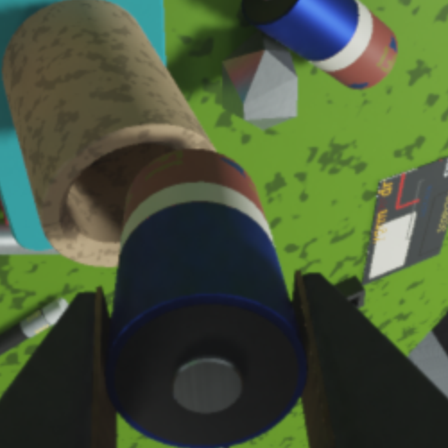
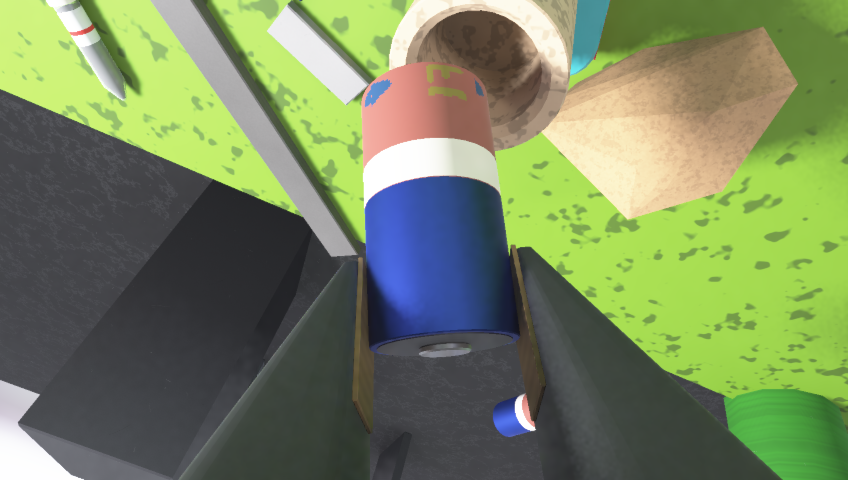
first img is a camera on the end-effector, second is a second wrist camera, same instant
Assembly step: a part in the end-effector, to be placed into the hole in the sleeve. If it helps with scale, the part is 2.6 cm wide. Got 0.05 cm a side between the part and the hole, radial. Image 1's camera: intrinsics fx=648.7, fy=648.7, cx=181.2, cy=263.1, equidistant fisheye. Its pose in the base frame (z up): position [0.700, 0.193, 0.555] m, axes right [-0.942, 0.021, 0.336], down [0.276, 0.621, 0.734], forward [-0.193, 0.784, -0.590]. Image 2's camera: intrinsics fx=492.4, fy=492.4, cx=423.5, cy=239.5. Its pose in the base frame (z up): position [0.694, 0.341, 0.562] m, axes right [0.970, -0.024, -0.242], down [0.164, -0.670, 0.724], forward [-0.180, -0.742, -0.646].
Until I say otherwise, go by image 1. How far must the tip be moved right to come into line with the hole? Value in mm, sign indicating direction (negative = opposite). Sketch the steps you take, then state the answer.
Tip at (192,211), hole at (135,203)
Gap along the axis ≈ 8.0 mm
Pushed straight in, it lands at (178,183)
Its miss has a component of 47.9 px right
Scale that way ≈ 5.01 px/mm
Offset = 47.9 / 5.01 = 9.6 mm
Answer: -9.6

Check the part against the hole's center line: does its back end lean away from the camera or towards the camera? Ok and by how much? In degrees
towards, 26 deg

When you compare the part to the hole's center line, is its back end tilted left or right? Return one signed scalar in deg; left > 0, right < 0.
10
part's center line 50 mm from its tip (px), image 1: (207,381)
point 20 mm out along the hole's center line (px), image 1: (167,278)
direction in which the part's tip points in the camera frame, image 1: [-0.02, -0.50, 0.87]
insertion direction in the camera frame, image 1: [-0.34, -0.73, 0.59]
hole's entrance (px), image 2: (475,79)
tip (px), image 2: (424,103)
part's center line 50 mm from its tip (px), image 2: (444,346)
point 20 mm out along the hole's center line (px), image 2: (457,134)
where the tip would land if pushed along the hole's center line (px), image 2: (433,83)

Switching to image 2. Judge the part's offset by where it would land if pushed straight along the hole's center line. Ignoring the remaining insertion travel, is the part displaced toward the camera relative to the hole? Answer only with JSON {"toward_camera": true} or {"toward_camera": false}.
{"toward_camera": false}
